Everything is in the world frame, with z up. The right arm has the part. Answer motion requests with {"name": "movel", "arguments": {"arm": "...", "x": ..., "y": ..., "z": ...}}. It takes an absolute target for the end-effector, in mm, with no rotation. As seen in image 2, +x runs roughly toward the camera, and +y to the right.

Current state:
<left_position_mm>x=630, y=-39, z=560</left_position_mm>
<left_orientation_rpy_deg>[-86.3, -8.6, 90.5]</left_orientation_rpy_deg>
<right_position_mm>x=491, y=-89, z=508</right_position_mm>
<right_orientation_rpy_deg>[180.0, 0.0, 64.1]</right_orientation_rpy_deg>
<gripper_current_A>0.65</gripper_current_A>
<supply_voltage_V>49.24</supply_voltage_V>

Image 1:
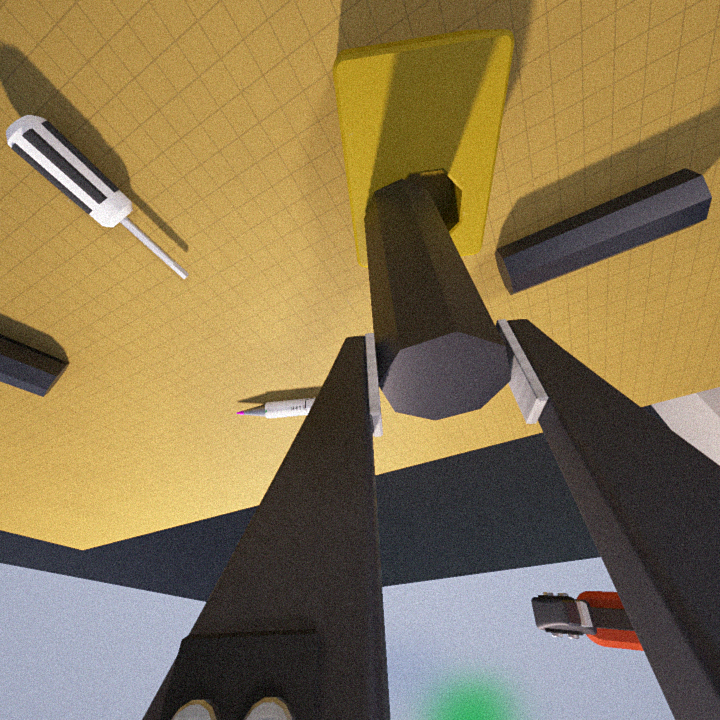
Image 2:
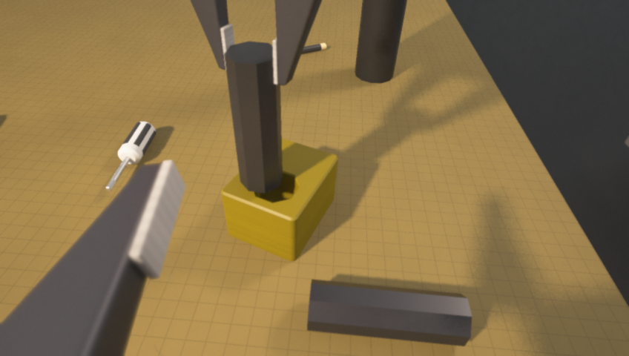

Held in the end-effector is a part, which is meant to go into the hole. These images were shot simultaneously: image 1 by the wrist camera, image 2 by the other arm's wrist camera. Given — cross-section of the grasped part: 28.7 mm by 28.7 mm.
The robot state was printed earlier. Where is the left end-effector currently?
x=630, y=-39, z=560
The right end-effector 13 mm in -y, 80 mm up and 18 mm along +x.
{"name": "movel", "arguments": {"arm": "right", "x": 509, "y": -102, "z": 588}}
